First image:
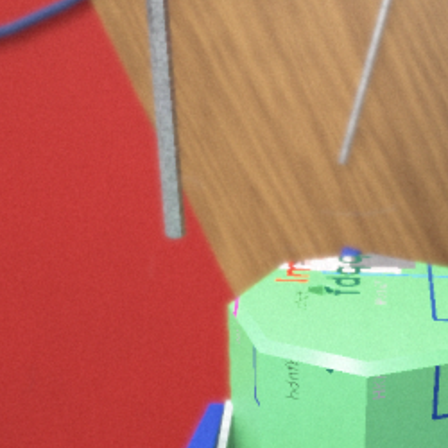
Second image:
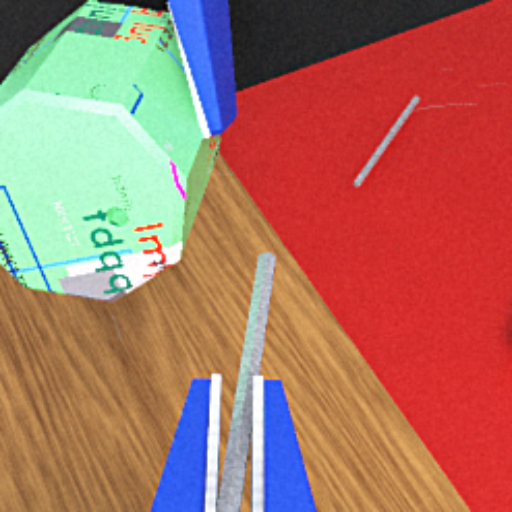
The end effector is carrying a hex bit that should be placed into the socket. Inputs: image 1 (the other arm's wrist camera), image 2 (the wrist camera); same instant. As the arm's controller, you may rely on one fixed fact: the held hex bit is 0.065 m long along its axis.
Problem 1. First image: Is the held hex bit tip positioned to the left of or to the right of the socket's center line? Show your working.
Tip at (176, 236), socket at (321, 289)
Gap along the axis ≈ 3.5 mm
Pushed straight in, it lands at (177, 256)
Its miss has a component of 143.7 px to the left
Scale that way ≈ 6.53 px/mm
Offset = 143.7 / 6.53 = 22.0 mm
Answer: Left
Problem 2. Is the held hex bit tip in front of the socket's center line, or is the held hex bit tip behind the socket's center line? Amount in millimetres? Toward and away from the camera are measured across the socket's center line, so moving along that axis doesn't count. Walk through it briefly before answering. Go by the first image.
The first image: tip at (176, 236), socket at (321, 289)
The second image: tip at (267, 258), socket at (116, 217)
Let g be the gap along the axis, d the offset away from the first image's camera, and s the offset to the right in the first image
s ≈ -22.0 mm
In the first image it looks 8.0 mm out along the axis: 0.92 g + 0.4 d + 0.03 s = 8.0
In the second image it looks 24.9 mm across the axis (right is positive): 0.75 d - 0.66 s = 24.9
Solving: g = 3.4 mm, d = 13.8 mm
Answer: Behind, 13.8 mm
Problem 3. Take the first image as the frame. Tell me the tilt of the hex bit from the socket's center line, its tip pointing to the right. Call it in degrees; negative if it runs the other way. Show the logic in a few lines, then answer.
Tip at (176, 236)
30 mm back along its center line: (160, 41)
If it were straight, that would be at (165, 42)
The difference has a component of 5.8 px to the left
At about 7.02 px/mm, that's 5.8 / 7.02 = 0.8 mm
Its back end leans asin(0.8 / 30) = 2° that way, so its tip points to the right
Answer: 2
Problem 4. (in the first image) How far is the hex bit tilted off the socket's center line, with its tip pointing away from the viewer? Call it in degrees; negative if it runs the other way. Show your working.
Tip at (176, 236)
30 mm back along its center line: (160, 41)
If it were straight, that would be at (165, 42)
The difference has a component of 1.8 px away from the viewer
At about 1.37 px/mm, that's 1.8 / 1.37 = 1.3 mm
Its back end leans asin(1.3 / 30) = 2° that way, so its tip points toward the viewer
Answer: -2
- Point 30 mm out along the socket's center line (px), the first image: (323, 90)
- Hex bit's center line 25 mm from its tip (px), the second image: (252, 352)
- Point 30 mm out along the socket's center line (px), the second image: (68, 319)
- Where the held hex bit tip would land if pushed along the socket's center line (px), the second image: (269, 248)
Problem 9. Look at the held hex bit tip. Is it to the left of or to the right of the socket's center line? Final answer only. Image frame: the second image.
Right
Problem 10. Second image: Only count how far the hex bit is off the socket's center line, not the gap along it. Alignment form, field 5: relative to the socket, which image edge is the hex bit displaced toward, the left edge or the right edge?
Right edge
